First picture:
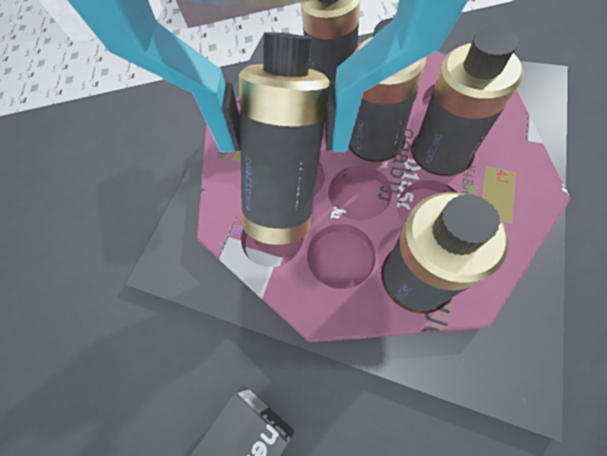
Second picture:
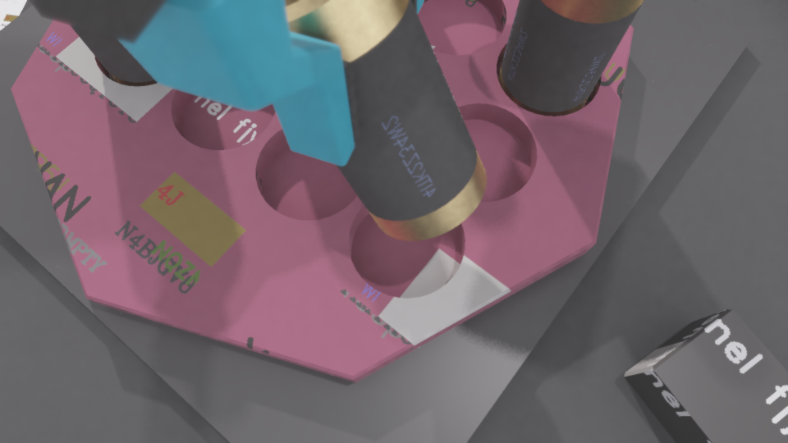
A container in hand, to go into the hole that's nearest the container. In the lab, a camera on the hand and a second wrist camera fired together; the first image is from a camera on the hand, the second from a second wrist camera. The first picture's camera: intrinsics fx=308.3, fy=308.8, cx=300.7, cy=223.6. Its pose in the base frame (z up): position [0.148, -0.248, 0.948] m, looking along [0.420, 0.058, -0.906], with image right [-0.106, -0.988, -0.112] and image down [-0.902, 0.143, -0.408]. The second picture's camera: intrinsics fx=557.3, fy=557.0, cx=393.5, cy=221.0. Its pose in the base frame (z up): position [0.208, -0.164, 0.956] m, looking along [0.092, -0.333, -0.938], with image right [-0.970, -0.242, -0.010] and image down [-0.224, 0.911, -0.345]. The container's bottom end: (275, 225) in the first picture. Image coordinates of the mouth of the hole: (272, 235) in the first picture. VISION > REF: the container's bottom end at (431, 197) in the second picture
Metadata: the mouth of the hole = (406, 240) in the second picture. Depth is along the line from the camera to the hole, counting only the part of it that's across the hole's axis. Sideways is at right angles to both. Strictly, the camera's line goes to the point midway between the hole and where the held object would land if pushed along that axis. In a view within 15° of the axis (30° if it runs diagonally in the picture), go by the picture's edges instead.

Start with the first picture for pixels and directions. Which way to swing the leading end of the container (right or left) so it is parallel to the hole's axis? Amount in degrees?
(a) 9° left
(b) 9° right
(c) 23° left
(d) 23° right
d

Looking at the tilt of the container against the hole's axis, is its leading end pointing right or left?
left

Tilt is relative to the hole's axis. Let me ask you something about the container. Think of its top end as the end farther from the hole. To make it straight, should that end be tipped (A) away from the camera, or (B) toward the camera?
B

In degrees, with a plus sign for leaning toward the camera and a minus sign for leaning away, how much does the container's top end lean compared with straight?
-23°

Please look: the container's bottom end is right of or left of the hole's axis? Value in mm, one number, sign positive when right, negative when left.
4.3
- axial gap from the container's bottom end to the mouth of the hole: 24.3 mm

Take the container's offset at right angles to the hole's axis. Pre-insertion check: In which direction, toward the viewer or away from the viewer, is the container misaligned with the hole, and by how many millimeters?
Toward the viewer, 7.3 mm
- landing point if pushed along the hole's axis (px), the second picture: (427, 226)
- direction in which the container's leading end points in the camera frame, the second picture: [0.41, 0.62, 0.67]
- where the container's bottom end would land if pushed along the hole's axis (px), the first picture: (283, 242)
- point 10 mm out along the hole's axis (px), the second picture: (407, 230)
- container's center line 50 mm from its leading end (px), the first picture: (282, 128)
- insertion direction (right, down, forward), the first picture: [0.11, 0.41, 0.91]

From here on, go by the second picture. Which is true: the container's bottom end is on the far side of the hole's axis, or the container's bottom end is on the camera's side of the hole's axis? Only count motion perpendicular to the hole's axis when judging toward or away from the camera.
far side

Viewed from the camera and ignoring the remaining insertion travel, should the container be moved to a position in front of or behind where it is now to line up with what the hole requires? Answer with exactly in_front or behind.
in_front
